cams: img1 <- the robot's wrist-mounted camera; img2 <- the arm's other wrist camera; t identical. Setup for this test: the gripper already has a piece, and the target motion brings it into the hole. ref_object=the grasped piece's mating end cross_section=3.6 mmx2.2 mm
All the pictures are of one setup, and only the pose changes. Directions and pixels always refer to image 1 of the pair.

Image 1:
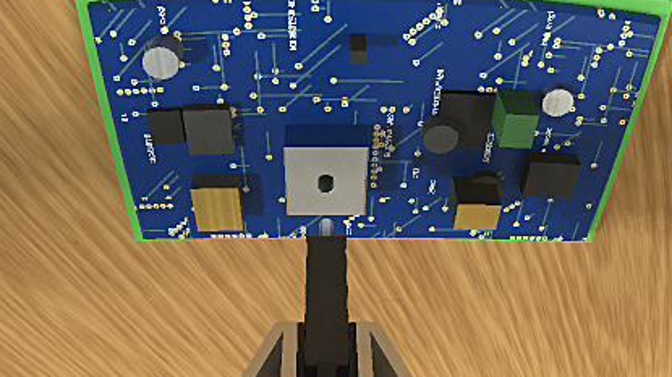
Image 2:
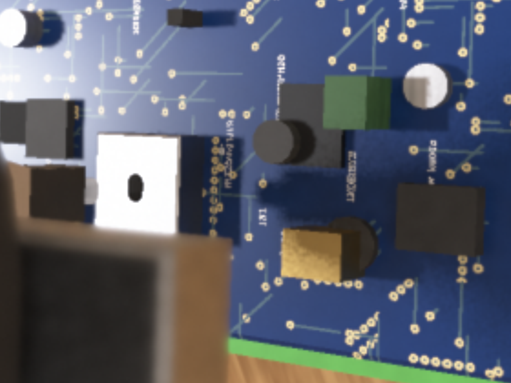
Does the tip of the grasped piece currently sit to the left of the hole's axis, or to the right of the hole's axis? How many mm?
0 mm
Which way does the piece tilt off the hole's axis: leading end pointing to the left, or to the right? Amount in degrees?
0.0°
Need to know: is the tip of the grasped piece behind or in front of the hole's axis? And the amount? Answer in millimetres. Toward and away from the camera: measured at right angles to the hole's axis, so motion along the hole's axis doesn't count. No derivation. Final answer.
0 mm
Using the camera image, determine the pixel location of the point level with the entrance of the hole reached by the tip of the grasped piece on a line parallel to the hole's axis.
(326, 184)
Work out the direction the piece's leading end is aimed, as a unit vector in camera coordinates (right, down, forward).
[0.00, -0.78, 0.62]

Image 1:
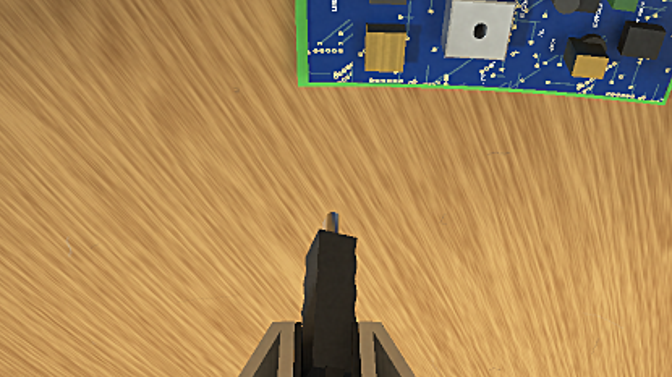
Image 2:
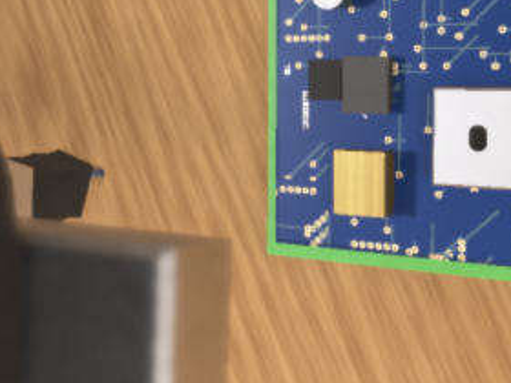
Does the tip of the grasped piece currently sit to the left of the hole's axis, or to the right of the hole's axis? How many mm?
32 mm left
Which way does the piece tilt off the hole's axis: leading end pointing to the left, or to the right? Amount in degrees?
2.1° right
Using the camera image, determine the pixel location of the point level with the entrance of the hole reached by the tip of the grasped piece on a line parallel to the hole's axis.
(329, 37)
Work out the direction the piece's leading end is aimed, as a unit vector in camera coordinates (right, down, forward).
[0.03, -0.83, 0.56]

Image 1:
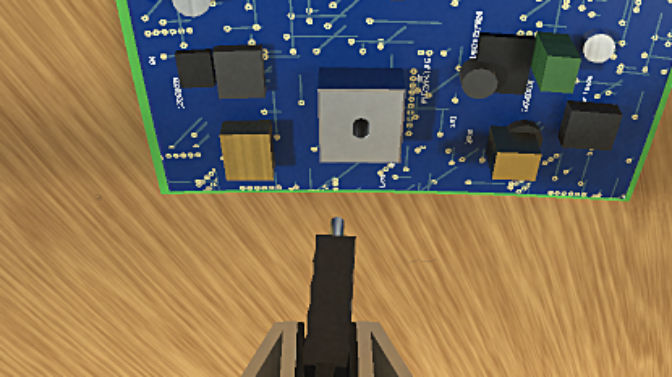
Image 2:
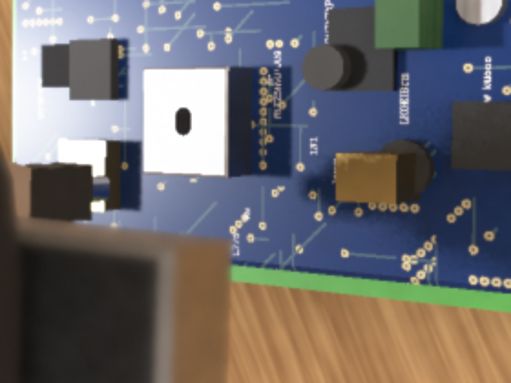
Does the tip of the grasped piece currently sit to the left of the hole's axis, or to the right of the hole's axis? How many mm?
4 mm left
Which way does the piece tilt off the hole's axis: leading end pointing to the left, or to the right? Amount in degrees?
2.5° right
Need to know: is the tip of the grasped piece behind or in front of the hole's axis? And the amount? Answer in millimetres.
9 mm behind
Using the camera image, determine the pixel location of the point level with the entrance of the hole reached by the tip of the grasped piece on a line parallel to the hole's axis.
(338, 169)
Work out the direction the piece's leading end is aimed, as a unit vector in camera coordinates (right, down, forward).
[0.07, -0.80, 0.60]

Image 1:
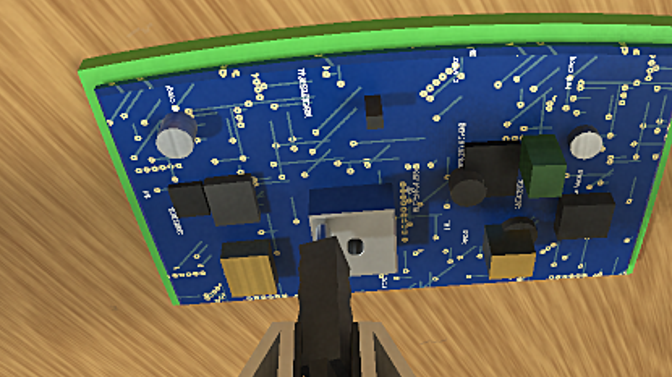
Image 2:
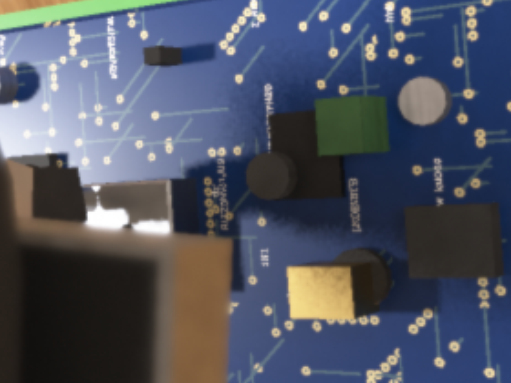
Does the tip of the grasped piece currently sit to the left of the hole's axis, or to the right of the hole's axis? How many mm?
5 mm left
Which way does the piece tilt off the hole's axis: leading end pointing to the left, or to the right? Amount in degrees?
0.9° left
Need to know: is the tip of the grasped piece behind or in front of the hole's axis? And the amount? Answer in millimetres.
5 mm in front
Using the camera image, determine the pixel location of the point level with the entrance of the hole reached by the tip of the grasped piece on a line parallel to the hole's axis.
(324, 225)
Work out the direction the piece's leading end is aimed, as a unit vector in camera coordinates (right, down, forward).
[-0.01, -0.75, 0.66]

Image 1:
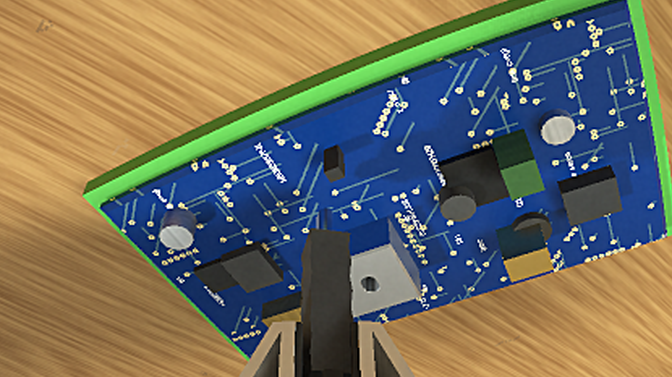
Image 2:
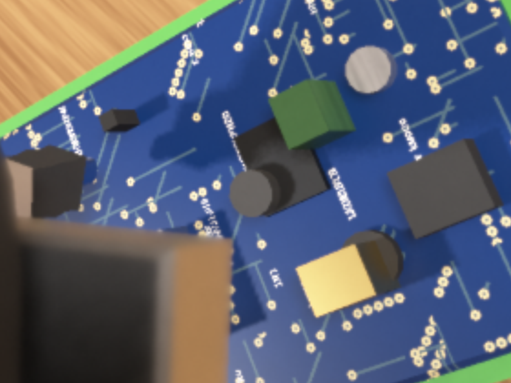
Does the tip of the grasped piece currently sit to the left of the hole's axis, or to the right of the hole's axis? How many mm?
7 mm left
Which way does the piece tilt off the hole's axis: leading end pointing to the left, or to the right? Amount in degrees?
0.3° left
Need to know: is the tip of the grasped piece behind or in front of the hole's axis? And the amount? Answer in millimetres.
17 mm in front
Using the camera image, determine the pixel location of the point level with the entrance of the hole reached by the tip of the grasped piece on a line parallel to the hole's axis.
(324, 213)
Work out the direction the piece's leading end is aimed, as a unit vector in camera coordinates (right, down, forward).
[-0.01, -0.85, 0.52]

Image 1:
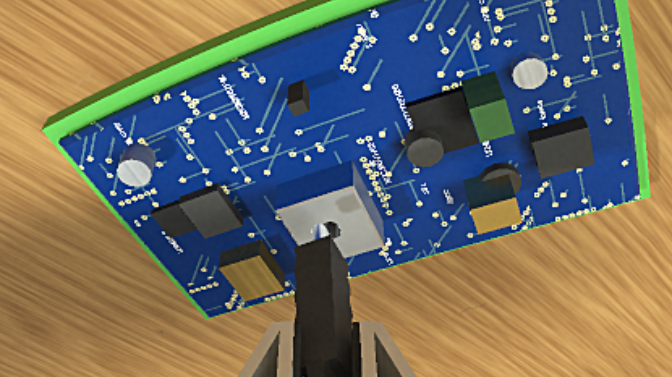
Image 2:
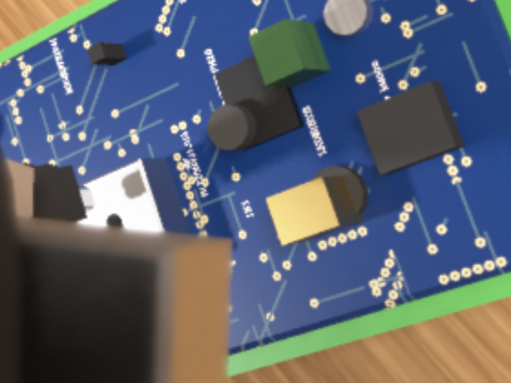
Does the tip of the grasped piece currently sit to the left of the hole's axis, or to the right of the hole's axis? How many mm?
2 mm left
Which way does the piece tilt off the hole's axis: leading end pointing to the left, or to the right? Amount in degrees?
1.9° left
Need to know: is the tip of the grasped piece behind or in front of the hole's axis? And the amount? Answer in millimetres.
4 mm in front
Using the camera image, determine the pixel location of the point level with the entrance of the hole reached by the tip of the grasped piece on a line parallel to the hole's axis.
(320, 213)
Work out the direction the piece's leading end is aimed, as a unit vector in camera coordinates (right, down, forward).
[-0.03, -0.75, 0.66]
